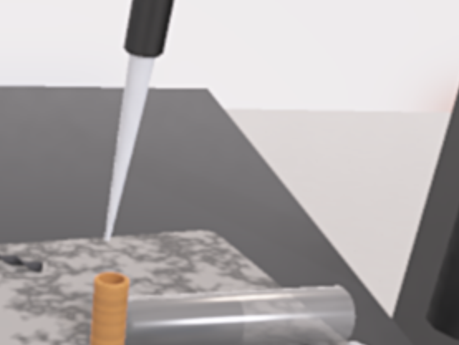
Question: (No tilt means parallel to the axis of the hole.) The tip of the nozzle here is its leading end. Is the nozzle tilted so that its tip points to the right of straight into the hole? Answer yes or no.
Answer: no
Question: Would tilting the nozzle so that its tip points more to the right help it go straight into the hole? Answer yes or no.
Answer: yes
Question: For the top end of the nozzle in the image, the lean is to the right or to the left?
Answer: right
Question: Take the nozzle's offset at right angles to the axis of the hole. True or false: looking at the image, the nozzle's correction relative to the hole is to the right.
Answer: True
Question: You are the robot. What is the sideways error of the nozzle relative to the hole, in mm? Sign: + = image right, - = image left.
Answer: -2.3 mm
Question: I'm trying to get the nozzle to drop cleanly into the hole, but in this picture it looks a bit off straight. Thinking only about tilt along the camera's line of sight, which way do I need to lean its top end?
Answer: Away from the camera
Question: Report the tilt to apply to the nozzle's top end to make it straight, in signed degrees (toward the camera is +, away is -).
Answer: -4°
